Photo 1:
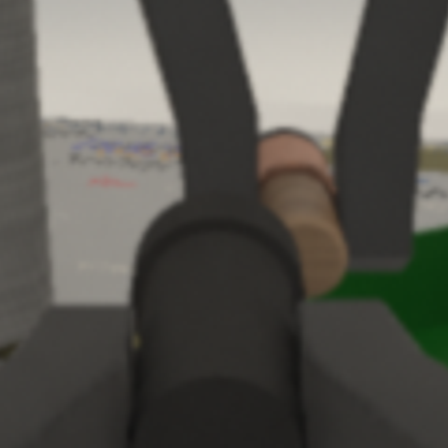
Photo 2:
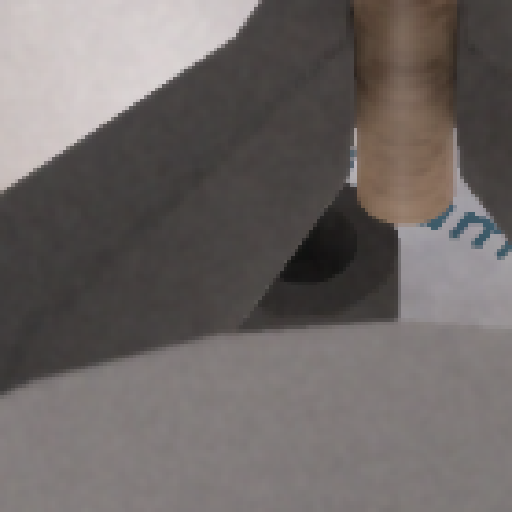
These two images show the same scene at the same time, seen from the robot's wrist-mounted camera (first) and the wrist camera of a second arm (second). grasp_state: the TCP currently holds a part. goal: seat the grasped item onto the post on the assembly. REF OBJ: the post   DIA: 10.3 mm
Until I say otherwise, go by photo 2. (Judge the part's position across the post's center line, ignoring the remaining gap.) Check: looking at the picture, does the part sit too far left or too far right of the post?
Too far left
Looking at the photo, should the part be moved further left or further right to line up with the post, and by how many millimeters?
Further right, 11 mm
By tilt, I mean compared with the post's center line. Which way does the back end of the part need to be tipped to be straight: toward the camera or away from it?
The back end needs to be tipped toward the camera.
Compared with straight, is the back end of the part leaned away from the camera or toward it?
Away from the camera
